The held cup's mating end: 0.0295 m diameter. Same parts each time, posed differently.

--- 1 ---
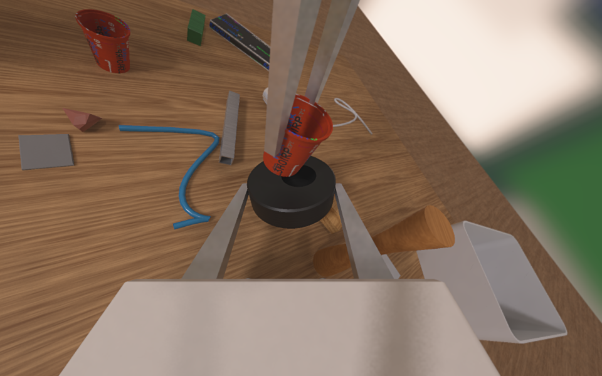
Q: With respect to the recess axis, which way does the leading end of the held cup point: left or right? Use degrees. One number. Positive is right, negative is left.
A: -21
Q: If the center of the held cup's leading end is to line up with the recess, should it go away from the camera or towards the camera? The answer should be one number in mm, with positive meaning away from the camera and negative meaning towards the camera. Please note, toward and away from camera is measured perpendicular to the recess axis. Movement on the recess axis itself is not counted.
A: 12
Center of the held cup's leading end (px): x=281, y=160

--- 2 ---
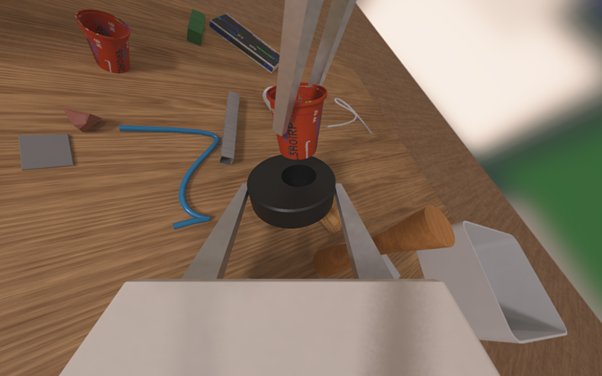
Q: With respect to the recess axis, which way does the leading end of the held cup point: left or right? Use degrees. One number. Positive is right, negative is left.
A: 0
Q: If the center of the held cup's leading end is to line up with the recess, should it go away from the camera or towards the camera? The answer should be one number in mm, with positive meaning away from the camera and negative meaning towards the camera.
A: 0
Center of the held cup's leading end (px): x=298, y=149

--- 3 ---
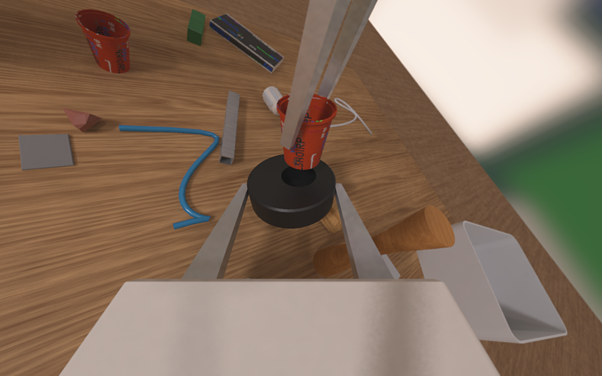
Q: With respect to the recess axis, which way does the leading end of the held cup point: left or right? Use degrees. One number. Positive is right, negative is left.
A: -5
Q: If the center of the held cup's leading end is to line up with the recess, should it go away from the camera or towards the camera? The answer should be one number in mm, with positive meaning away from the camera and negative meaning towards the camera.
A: 2
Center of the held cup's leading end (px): x=302, y=157

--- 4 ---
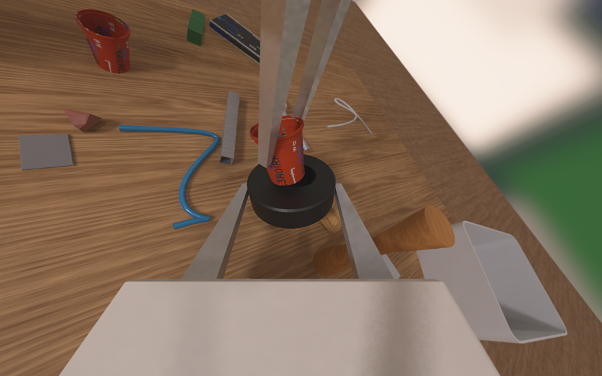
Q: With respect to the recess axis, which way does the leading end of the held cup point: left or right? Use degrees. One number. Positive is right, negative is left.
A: 8
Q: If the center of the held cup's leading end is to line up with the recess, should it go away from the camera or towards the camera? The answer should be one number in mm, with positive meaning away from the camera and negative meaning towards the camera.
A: 5
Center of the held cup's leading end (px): x=287, y=174

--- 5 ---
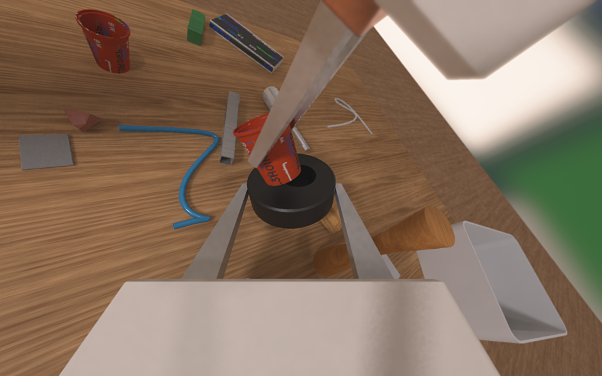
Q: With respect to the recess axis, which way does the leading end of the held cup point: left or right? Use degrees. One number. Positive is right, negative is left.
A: 17
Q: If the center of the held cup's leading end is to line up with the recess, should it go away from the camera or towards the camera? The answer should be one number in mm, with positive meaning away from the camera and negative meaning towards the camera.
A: 17
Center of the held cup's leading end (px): x=283, y=174
